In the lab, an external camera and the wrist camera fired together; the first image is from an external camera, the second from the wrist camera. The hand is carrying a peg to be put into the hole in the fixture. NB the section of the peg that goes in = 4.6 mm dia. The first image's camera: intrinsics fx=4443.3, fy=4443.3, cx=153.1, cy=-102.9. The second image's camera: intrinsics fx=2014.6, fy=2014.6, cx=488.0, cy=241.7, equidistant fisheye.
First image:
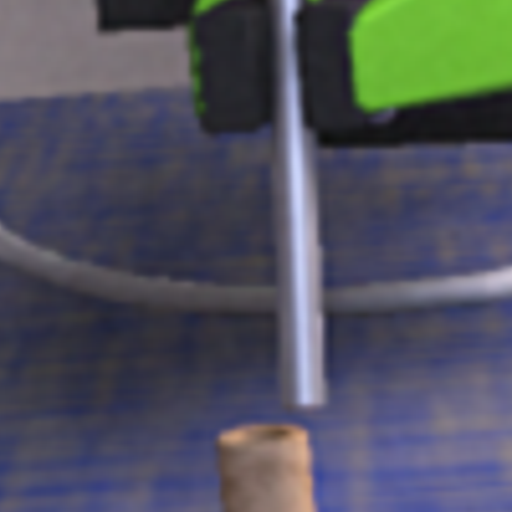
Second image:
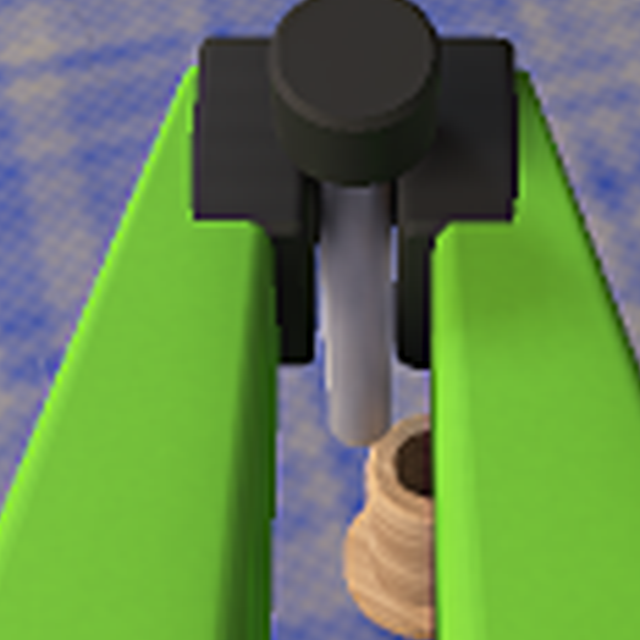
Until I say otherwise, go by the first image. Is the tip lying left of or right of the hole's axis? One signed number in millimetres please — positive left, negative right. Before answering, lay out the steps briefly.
Tip at (303, 410), hole at (261, 434)
Gap along the axis ≈ 2.9 mm
Pushed straight in, it lands at (305, 437)
Its miss has a component of 43.9 px right
Scale that way ≈ 9.4 px/mm
Offset = 43.9 / 9.4 = 4.7 mm
Answer: -4.7
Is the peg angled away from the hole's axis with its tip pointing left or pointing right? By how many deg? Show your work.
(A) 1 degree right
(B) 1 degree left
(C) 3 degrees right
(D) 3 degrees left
Tip at (303, 410)
30 mm back along its center line: (292, 127)
If it were straight, that would be at (277, 131)
The difference has a component of 15.5 px right
At about 9.45 px/mm, that's 15.5 / 9.45 = 1.6 mm
Its rear end leans asin(1.6 / 30) = 3° that way, so its tip points left
Answer: D
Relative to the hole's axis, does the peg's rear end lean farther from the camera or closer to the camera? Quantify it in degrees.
11 degrees farther
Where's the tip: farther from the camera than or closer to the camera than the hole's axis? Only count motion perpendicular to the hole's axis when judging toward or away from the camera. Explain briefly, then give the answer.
The first image: tip at (303, 410), hole at (261, 434)
The second image: tip at (360, 422), hole at (433, 464)
Let g be the gap along the axis, d the offset away from the first image's camera, and s the offset to the right in the first image
s ≈ 4.7 mm
In the first image it looks 2.1 mm out along the axis: 0.97 g + 0.23 d = 2.1
In the second image it looks 2.9 mm out along the axis: 0.53 g - 0.8 d - 0.28 s = 2.9
Solving: g = 3.0 mm, d = -3.3 mm
Answer: closer
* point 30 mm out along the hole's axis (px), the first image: (235, 158)
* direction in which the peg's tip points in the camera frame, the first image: [0.03, 1.00, -0.09]
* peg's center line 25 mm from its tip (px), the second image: (357, 274)
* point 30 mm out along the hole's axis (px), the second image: (442, 207)
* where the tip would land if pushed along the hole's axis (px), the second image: (360, 443)
